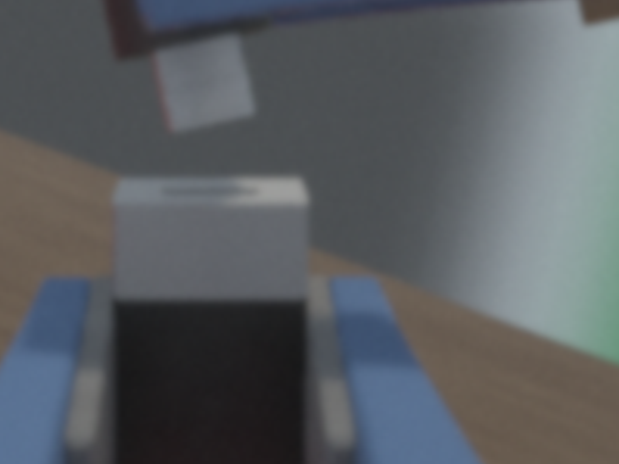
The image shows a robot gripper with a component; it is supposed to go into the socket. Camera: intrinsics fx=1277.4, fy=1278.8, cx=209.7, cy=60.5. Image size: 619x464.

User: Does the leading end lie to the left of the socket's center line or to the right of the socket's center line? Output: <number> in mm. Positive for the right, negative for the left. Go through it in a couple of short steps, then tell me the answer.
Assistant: Leading end at (211, 122), socket at (210, 190)
Gap along the axis ≈ 5.7 mm
Pushed straight in, it lands at (211, 190)
Its miss has a component of 1.5 px to the right
Scale that way ≈ 11.99 px/mm
Offset = 1.5 / 11.99 = 0.1 mm
Answer: +0.1
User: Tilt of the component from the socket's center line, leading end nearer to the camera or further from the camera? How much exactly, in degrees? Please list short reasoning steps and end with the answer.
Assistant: If it were straight, the component would be seen about 81° from end-on
It's seen about 89° from end-on
Its tail end leans 89 - 81 = 8° further from the camera, so its leading end points nearer to the camera
Answer: Nearer, 8°
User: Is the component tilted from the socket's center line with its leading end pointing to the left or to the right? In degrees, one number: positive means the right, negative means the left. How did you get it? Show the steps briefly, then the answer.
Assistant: Leading end at (211, 122)
10 mm back along its center line: (185, 5)
If it were straight, that would be at (211, 2)
The difference has a component of 26.1 px to the left
At about 12.08 px/mm, that's 26.1 / 12.08 = 2.2 mm
Its tail end leans asin(2.2 / 10) = 13° that way, so its leading end points to the right
Answer: +13
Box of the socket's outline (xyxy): [161, 187, 259, 194]
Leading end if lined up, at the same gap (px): (210, 123)
